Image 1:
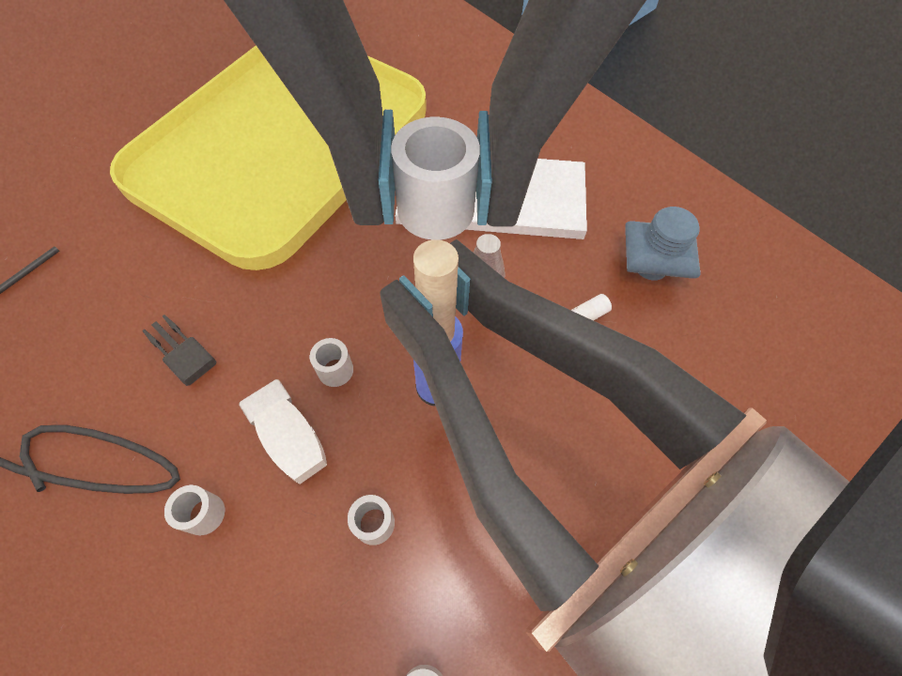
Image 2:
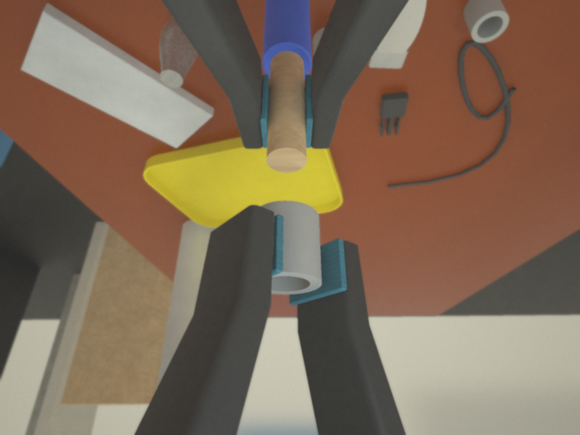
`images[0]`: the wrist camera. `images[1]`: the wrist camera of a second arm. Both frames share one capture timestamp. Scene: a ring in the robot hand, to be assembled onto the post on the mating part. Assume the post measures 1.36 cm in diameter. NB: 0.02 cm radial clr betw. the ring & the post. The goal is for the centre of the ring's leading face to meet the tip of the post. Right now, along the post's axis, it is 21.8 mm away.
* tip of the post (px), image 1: (435, 257)
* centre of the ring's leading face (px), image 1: (435, 209)
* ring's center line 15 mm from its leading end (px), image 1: (435, 167)
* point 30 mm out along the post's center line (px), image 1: (434, 187)
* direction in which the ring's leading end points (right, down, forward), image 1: [-0.02, 0.45, 0.89]
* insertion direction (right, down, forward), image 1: [-0.02, 0.45, 0.89]
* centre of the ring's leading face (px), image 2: (285, 217)
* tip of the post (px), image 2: (286, 160)
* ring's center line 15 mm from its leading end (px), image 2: (285, 263)
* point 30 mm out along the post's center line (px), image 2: (286, 241)
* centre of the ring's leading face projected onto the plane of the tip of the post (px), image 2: (286, 160)
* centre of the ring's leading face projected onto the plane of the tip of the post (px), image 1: (436, 257)

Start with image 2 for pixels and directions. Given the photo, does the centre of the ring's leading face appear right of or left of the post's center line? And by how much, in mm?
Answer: 0 mm

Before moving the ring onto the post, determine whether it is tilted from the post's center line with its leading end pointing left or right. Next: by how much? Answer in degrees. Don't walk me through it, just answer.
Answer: 0°

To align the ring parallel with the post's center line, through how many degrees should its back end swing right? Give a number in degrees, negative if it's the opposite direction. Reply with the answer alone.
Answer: 0
